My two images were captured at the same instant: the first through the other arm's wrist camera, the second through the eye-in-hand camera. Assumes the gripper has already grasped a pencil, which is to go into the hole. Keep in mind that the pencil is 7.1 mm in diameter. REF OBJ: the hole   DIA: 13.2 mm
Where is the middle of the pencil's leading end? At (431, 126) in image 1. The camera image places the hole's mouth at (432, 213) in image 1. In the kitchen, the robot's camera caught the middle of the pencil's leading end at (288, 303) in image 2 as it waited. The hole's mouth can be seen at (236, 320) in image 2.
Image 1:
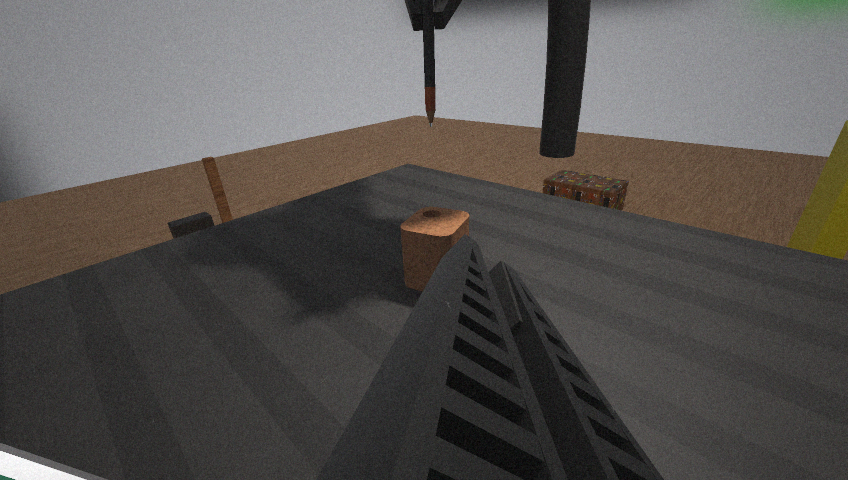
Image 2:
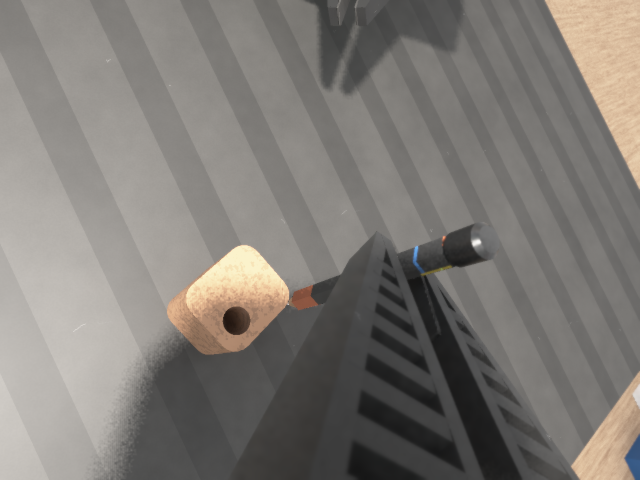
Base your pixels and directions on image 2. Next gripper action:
It's lined up and straight, so slide it straight in.
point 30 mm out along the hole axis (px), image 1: (430, 172)
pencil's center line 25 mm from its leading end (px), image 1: (429, 84)
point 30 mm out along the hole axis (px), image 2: (260, 313)
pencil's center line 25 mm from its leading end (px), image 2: (322, 292)
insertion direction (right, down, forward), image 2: [-0.48, 0.25, 0.84]
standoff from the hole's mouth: 59.5 mm
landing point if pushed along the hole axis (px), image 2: (234, 320)
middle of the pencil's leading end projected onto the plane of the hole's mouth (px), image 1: (433, 213)

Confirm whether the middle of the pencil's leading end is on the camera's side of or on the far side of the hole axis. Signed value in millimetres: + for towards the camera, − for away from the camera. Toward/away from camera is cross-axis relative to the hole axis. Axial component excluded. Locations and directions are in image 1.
-0.5
